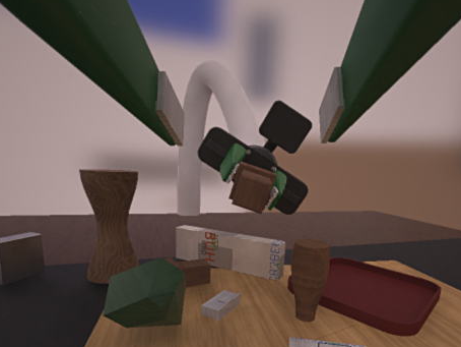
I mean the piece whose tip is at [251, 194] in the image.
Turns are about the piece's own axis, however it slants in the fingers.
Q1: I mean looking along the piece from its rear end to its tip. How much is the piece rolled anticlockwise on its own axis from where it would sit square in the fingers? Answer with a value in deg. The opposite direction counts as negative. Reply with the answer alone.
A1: -14

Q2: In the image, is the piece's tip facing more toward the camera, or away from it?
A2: toward
